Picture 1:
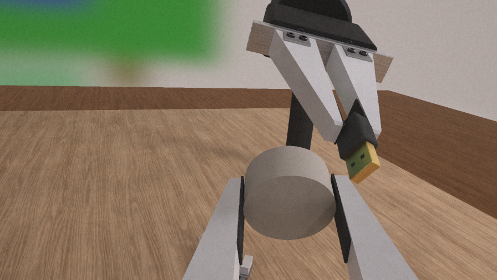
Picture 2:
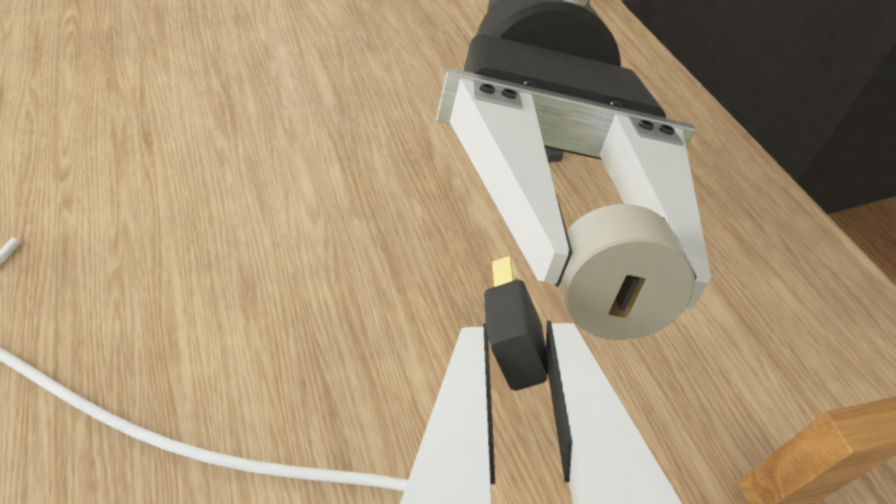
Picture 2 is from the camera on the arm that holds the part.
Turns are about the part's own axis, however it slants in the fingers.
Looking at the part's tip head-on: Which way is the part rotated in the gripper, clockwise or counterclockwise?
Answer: clockwise
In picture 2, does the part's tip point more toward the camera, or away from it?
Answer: away
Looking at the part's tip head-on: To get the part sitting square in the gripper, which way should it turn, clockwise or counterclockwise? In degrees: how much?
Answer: 19° counterclockwise
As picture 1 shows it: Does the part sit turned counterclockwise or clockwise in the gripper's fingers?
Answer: clockwise
